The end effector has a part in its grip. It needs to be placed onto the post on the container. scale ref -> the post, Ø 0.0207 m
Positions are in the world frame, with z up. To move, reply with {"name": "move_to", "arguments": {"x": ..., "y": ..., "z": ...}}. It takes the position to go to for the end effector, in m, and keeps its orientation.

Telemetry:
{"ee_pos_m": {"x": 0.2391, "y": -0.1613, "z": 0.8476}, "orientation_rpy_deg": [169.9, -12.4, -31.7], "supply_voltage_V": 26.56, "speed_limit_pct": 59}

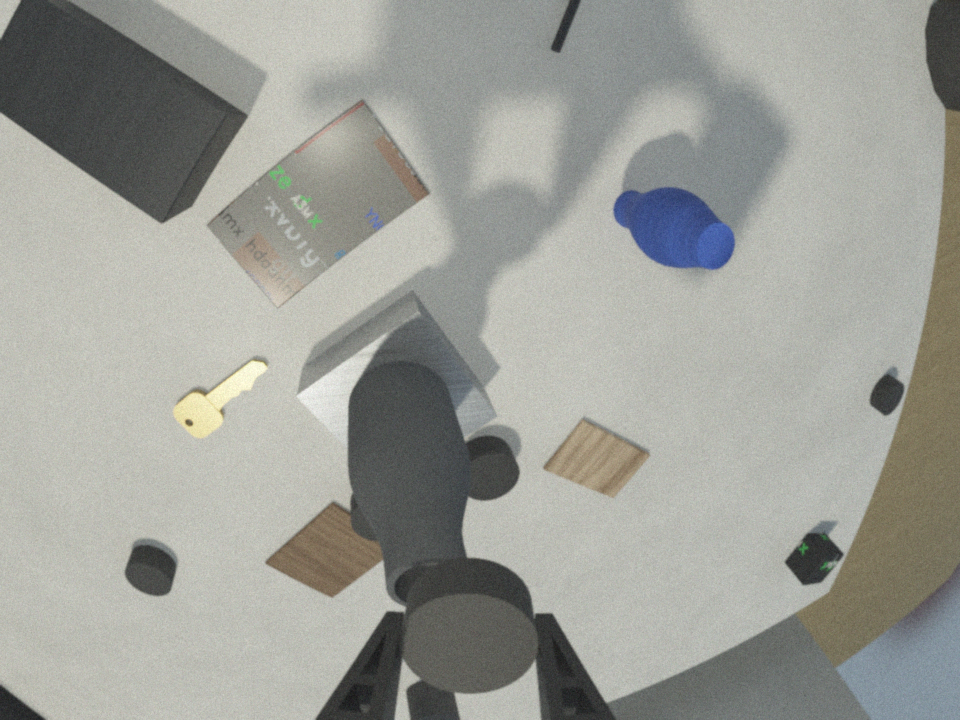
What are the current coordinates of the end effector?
{"x": 0.2391, "y": -0.1613, "z": 0.8476}

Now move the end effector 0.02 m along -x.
{"name": "move_to", "arguments": {"x": 0.2191, "y": -0.1613, "z": 0.8476}}
